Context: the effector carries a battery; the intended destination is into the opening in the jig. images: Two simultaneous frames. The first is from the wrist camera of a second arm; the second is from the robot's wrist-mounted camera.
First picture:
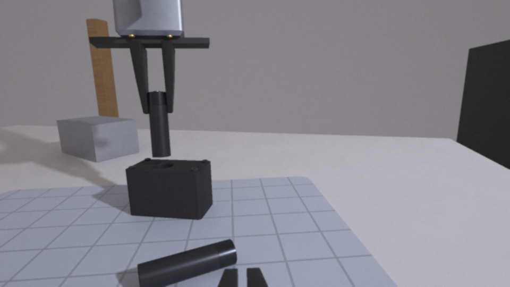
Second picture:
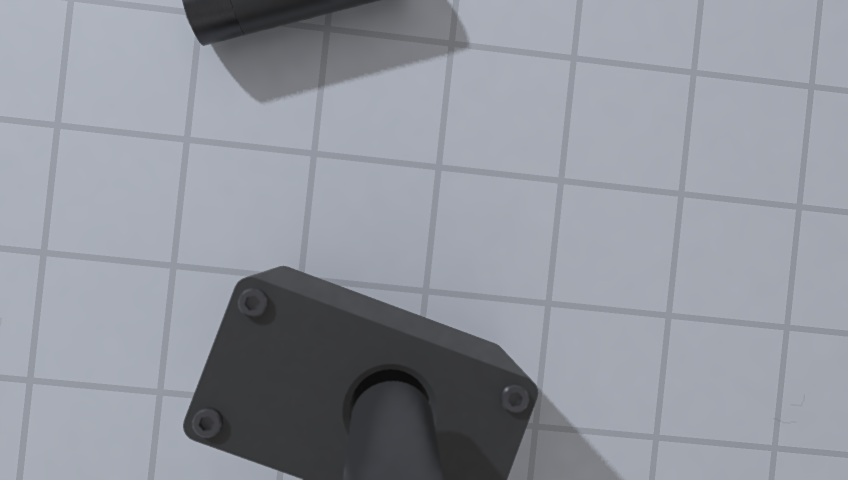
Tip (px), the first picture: [161, 156]
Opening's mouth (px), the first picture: [163, 165]
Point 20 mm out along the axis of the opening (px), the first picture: [161, 146]
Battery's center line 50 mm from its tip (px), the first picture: [158, 107]
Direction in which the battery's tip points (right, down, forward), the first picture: [0.05, 1.00, 0.08]
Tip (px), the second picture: [392, 419]
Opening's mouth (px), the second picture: [390, 411]
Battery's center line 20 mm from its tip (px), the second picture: [392, 463]
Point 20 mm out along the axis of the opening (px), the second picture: [390, 437]
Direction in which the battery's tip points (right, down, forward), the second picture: [-0.05, -0.14, 0.99]
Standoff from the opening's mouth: 10 mm
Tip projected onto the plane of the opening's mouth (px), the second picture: [392, 408]
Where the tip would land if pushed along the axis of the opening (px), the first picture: [162, 165]
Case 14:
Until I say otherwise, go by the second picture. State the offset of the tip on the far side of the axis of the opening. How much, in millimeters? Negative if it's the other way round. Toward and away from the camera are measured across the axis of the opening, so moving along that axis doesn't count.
-1
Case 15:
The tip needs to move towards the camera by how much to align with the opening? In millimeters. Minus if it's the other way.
-1
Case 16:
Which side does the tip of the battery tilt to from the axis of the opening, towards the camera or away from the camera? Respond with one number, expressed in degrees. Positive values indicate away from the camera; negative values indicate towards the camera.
-8
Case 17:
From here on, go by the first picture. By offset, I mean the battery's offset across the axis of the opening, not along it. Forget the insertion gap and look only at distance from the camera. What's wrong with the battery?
Too close to the camera.
